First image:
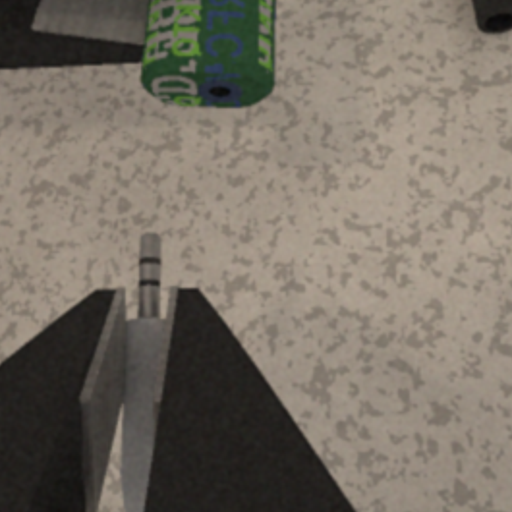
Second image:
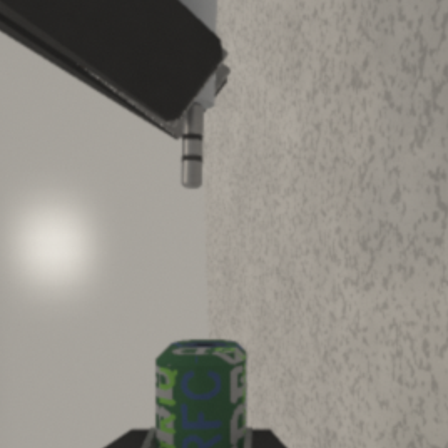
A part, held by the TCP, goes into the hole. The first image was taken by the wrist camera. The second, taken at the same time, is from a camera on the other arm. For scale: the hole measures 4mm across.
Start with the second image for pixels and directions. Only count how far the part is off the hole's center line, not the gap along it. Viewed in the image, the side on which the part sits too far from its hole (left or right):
Left

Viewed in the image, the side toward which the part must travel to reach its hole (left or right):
Right
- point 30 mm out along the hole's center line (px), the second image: x=204, y=180
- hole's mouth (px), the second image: x=205, y=344
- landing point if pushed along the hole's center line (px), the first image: x=164, y=86
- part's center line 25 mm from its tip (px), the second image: x=195, y=38
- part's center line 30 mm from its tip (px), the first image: x=145, y=434
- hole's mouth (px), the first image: x=220, y=91
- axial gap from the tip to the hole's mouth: 27.8 mm

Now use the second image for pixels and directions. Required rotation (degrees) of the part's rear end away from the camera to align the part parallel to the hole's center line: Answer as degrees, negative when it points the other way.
-3

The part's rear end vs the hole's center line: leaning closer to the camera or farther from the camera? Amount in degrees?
farther, 3°
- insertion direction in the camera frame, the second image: [0.00, 1.00, 0.05]
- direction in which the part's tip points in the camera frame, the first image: [0.00, -0.90, 0.44]
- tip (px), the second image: x=191, y=187

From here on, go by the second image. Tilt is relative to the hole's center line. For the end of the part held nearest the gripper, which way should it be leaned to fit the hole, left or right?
left

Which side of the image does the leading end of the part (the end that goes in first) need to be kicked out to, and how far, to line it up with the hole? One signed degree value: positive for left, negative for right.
-2°
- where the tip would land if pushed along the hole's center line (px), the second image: x=192, y=352

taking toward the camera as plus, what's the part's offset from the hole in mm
+9.8 mm

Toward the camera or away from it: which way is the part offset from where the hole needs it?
Toward
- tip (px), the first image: x=150, y=234
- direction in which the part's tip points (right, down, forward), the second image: [-0.03, 1.00, -0.01]
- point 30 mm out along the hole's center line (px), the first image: x=211, y=253
